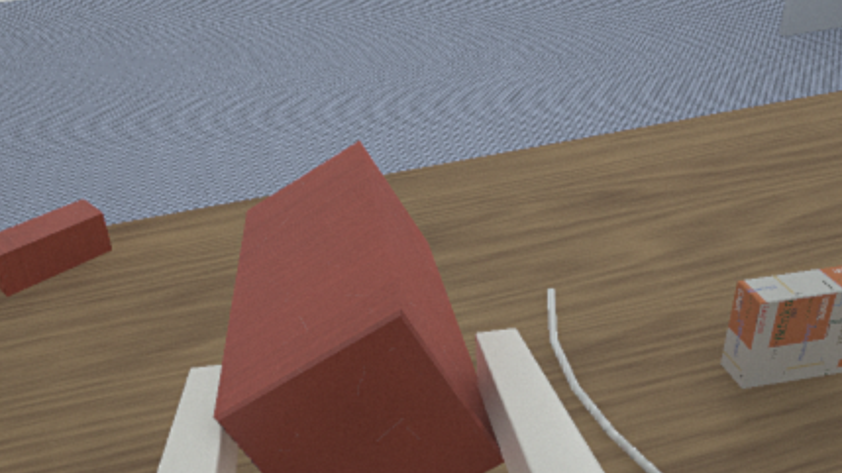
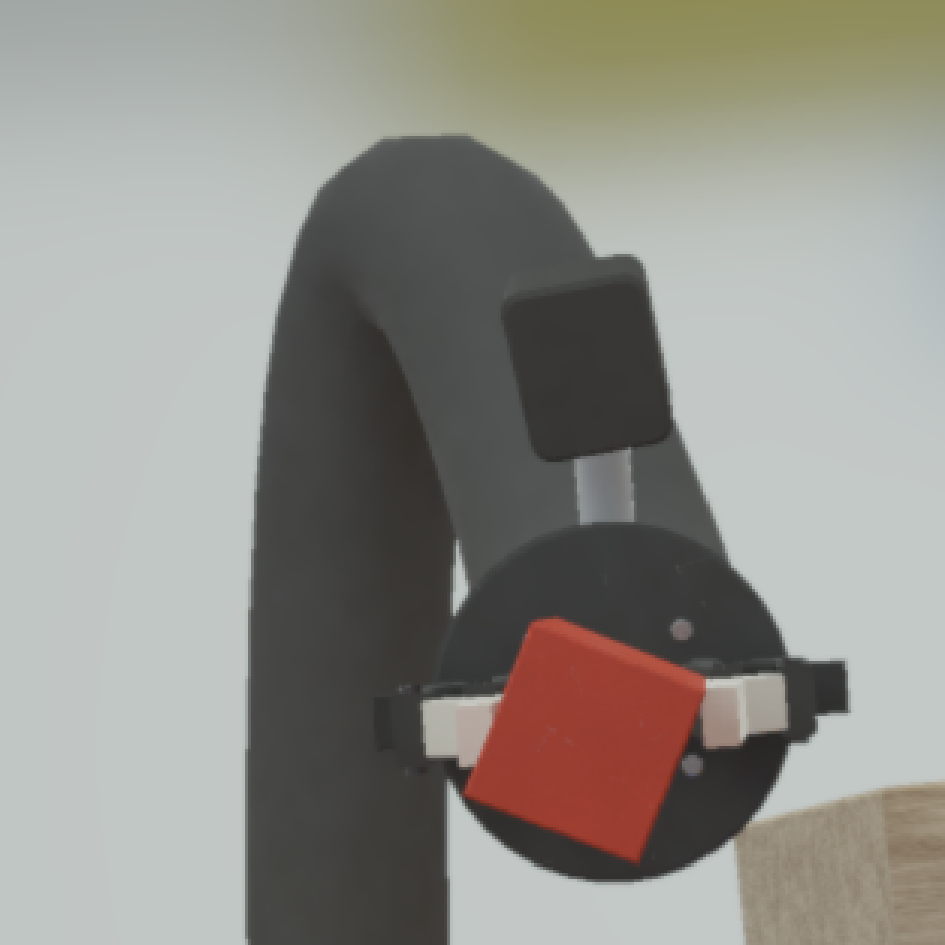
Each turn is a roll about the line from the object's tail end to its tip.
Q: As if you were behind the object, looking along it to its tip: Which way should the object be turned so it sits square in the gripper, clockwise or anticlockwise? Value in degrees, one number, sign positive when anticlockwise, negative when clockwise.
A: -26

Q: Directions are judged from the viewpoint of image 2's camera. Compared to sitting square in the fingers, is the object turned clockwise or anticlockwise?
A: Clockwise

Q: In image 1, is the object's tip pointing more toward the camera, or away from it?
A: Away
